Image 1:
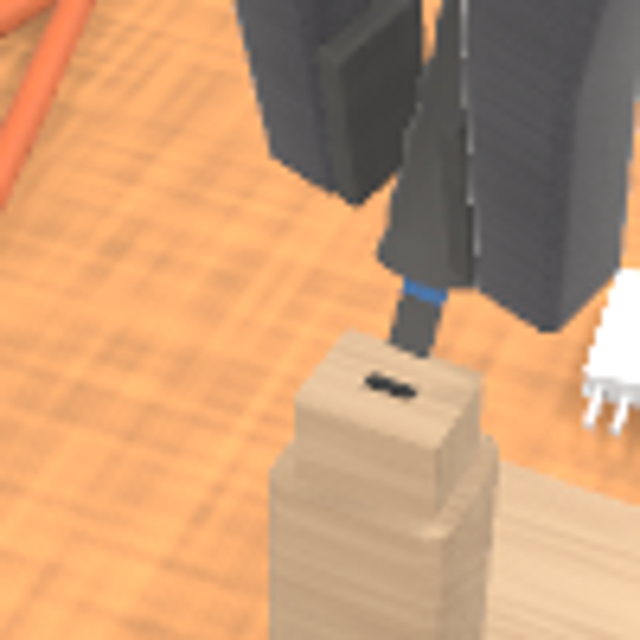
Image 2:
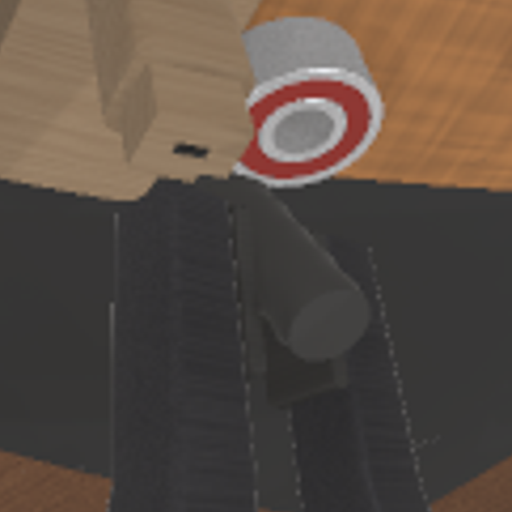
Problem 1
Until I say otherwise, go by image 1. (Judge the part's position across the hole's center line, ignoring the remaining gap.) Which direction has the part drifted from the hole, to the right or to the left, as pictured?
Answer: It has drifted to the right.
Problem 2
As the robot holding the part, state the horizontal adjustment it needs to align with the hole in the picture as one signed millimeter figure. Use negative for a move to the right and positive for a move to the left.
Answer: +1.3 mm
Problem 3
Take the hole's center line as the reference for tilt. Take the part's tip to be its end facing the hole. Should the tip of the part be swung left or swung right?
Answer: It should be swung right.
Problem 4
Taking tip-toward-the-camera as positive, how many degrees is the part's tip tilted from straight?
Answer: 18 degrees
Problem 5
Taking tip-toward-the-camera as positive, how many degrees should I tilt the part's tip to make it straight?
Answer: -18 degrees
